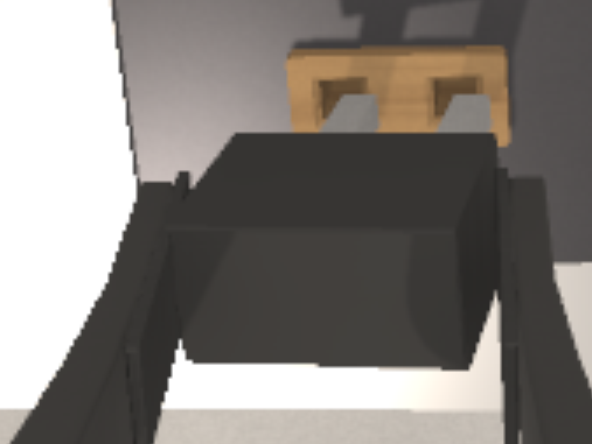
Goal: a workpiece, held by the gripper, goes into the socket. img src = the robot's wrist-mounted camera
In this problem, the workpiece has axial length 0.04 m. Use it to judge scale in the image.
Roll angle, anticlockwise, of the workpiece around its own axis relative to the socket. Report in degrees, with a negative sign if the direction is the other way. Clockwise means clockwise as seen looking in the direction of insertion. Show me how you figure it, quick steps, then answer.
Across its tip, its midline runs from x=344, y=110 to x=490, y=109
Matched to the socket, that would run from x=344, y=107 to x=490, y=113
So it's rolled about 3° anticlockwise
So: 3
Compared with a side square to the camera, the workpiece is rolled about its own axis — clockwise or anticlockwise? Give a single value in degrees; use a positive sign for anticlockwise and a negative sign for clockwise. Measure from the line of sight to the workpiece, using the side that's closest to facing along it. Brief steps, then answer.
Across its tip, its midline runs from x=344, y=110 to x=490, y=109
Square to the camera, that would run from x=351, y=74 to x=482, y=145
So it's rolled about 31° anticlockwise
So: 31
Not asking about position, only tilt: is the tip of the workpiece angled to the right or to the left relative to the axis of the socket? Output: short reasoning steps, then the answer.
Tip at x=417, y=110
30 mm back along its center line: x=344, y=244
If it were straight, that would be at x=388, y=269
The difference has a component of 48.2 px to the left
At about 11.3 px/mm, that's 48.2 / 11.3 = 4.3 mm
Its back end leans asin(4.3 / 30) = 8° that way, so its tip points to the right
So: Right
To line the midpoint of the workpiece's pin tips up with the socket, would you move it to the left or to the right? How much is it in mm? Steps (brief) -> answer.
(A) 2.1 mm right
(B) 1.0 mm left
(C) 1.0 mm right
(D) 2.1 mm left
Tip at x=417, y=110, socket at x=398, y=102
Gap along the axis ≈ 1.3 mm
Pushed straight in, it lands at x=418, y=104
Its miss has a component of 20.0 px to the right
Scale that way ≈ 9.53 px/mm
Offset = 20.0 / 9.53 = 2.1 mm
So: D
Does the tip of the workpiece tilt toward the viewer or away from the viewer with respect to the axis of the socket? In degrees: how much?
3 deg away
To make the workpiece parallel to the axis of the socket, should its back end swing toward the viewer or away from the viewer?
Away
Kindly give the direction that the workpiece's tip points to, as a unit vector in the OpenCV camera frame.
[0.20, -0.30, 0.93]
